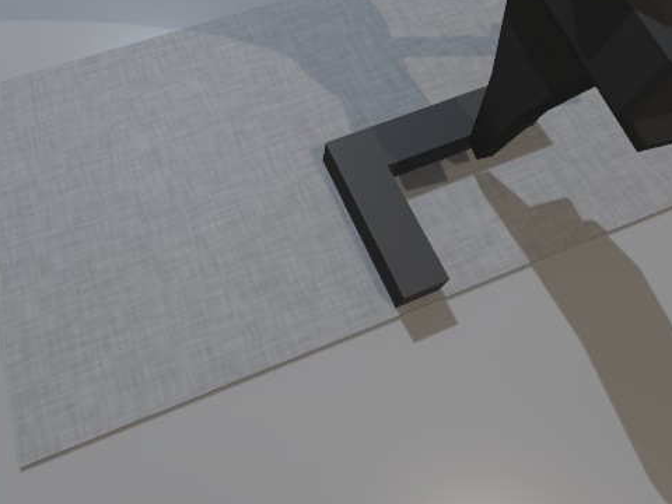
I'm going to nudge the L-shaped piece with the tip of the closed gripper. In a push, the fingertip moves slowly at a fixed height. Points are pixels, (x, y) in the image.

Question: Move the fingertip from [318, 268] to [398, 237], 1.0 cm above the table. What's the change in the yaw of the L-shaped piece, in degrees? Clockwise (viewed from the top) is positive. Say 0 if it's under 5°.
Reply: -8
